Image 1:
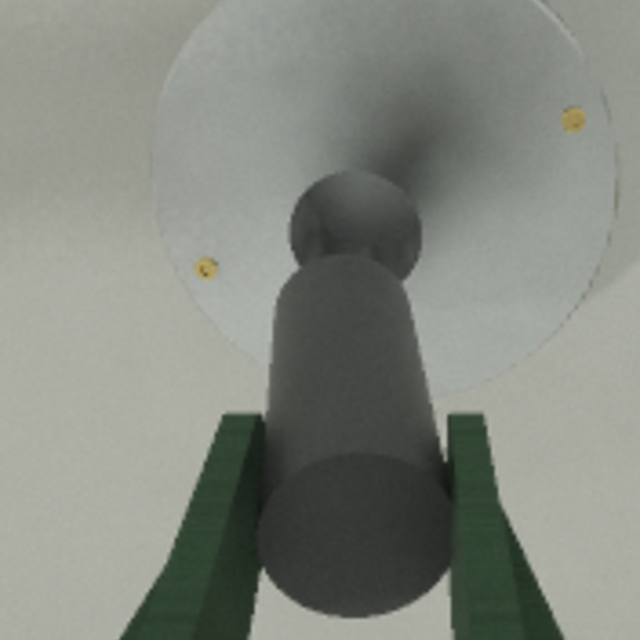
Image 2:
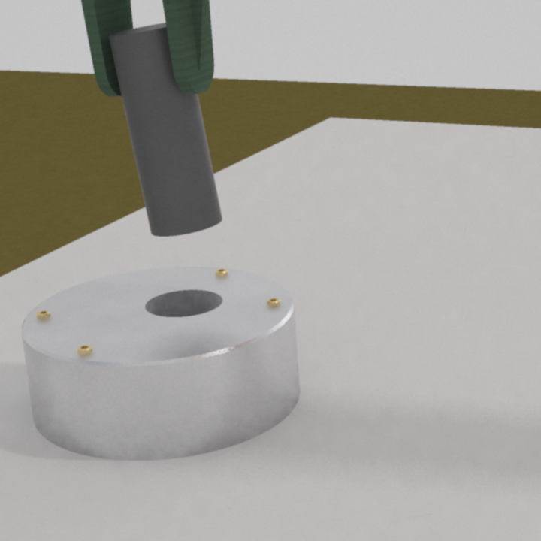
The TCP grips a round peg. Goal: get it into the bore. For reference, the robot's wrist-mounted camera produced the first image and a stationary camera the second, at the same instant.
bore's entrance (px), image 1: (355, 236)
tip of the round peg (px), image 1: (343, 318)
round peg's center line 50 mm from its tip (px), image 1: (352, 449)
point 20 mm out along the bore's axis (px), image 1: (346, 269)
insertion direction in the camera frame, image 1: [0.05, -0.46, 0.88]
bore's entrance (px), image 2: (183, 303)
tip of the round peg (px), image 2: (186, 225)
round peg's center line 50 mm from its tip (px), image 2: (159, 93)
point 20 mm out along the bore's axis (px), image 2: (179, 252)
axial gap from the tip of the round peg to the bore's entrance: 27.8 mm
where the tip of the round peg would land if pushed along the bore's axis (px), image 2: (193, 296)
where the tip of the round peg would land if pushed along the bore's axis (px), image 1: (355, 269)
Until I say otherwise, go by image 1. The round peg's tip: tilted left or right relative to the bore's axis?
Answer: left
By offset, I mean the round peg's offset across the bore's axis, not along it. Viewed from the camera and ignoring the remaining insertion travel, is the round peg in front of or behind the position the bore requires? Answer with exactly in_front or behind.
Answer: behind
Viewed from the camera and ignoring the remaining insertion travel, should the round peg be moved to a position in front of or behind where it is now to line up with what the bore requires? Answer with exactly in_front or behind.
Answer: in_front
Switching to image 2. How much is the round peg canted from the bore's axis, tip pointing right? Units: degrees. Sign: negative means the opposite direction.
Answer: +6
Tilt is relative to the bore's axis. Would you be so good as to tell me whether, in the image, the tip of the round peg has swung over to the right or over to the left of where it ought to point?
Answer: It has swung 6° over to the right.
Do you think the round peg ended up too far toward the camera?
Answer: No
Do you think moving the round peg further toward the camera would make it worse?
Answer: No
